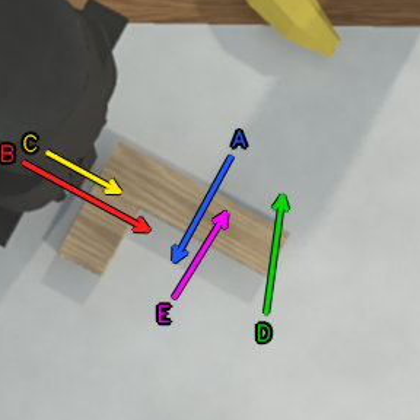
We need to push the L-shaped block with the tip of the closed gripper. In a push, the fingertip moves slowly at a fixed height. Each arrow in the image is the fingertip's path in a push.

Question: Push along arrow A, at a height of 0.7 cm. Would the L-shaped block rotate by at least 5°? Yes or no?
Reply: Yes

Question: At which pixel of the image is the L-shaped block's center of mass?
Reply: (165, 215)

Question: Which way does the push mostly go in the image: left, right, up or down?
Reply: down

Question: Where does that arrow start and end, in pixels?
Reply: From (230, 157) to (174, 260)
